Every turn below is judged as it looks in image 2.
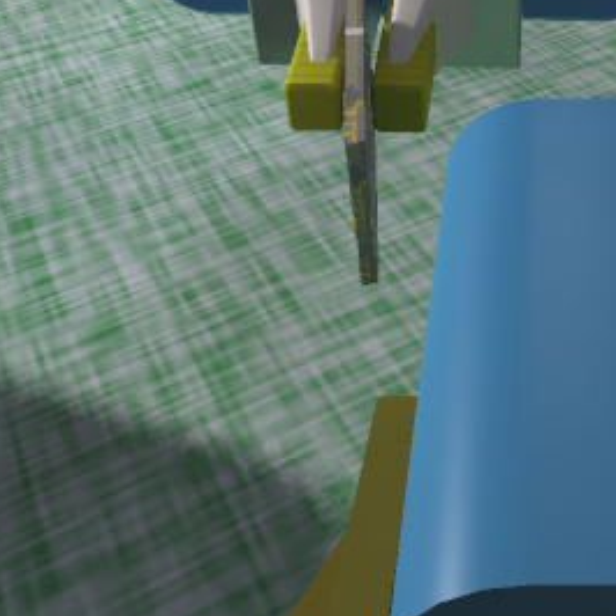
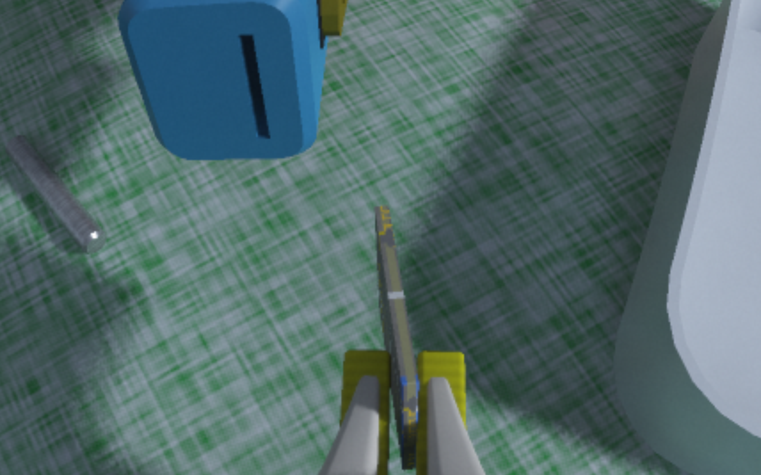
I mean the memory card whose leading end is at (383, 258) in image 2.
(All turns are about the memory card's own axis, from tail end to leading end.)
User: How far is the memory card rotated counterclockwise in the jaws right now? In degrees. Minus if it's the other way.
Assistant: +0.6
